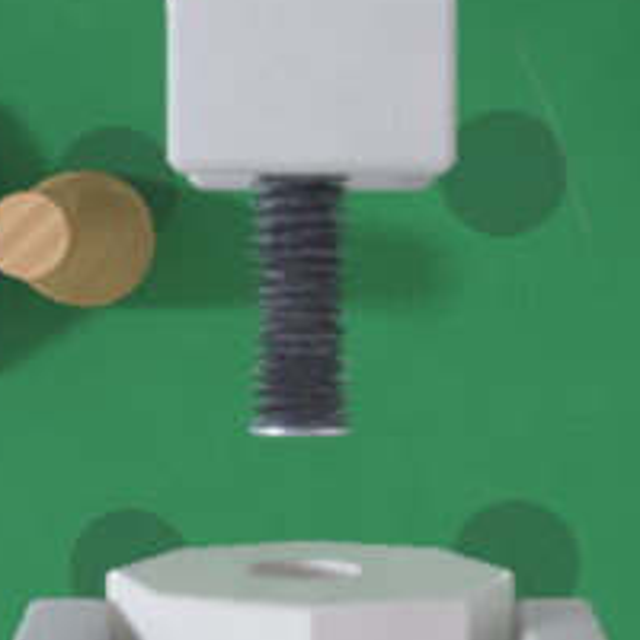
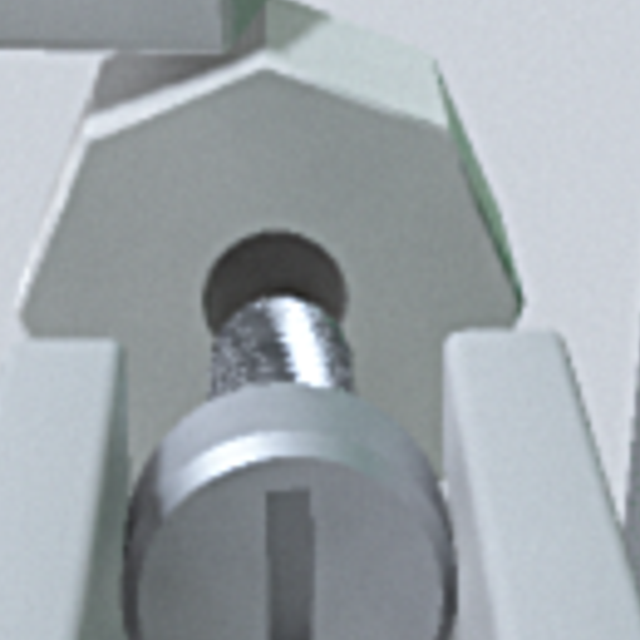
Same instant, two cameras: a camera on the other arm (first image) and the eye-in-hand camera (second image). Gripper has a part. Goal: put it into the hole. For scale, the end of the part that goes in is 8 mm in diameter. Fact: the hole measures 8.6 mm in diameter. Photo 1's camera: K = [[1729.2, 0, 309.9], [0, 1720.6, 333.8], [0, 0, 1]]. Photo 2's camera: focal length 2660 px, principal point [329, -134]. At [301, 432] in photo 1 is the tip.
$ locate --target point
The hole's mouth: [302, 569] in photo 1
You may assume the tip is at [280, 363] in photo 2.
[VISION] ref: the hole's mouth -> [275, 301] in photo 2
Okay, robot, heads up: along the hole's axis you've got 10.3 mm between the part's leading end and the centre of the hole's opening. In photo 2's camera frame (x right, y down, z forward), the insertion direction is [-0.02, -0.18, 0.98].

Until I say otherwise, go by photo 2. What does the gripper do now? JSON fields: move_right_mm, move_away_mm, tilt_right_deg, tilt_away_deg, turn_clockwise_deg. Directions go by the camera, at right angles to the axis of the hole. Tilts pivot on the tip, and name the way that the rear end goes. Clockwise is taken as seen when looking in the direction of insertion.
{"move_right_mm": -0.3, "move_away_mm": 0.1, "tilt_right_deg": -1, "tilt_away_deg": 0, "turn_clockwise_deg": 0}

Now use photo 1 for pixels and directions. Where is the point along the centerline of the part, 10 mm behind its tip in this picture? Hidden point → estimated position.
[301, 299]

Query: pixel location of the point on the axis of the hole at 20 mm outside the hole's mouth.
[302, 303]

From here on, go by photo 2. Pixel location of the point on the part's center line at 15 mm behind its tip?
[285, 474]

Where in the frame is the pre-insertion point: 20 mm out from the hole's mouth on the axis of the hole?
[276, 435]

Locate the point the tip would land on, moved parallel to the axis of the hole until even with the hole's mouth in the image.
[279, 299]

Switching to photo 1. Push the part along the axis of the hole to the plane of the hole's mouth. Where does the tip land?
[301, 568]
